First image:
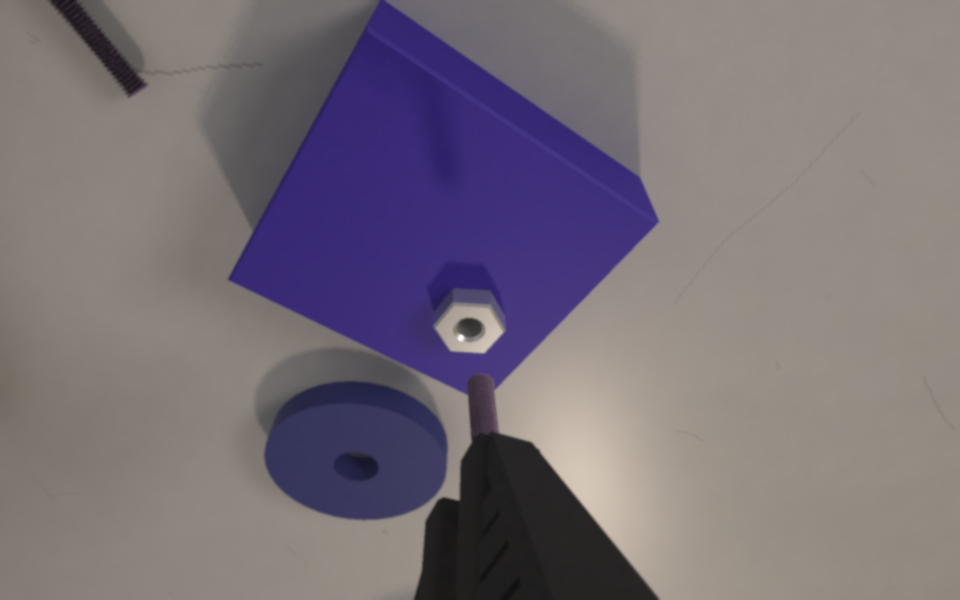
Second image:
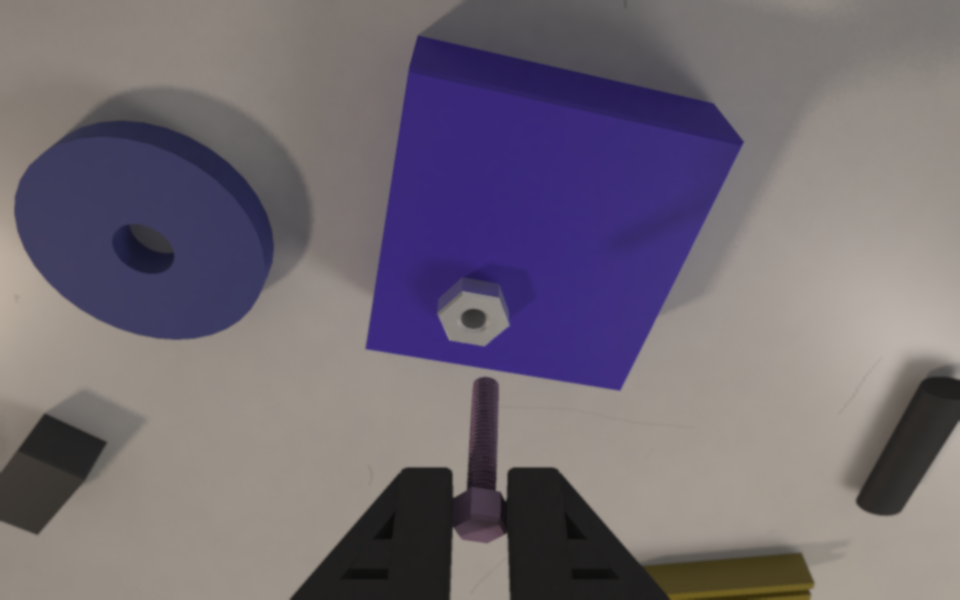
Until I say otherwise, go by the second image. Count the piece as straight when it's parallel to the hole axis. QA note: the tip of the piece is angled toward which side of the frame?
Right
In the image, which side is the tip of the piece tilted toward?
Right
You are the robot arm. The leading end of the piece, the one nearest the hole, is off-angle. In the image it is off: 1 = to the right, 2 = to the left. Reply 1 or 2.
1
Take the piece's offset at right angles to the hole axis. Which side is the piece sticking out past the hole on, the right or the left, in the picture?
right
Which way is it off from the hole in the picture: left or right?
Right
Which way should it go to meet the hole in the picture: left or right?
Left
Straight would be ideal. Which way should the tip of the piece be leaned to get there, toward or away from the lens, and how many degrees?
Away from the lens, 5°
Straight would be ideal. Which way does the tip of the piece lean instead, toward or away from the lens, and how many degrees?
Toward the lens, 5°
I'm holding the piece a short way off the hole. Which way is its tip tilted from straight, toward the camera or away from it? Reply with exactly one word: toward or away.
toward
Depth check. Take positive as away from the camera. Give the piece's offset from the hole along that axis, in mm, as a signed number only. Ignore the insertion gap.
+1
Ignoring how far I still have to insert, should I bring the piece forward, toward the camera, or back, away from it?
I should bring it forward.
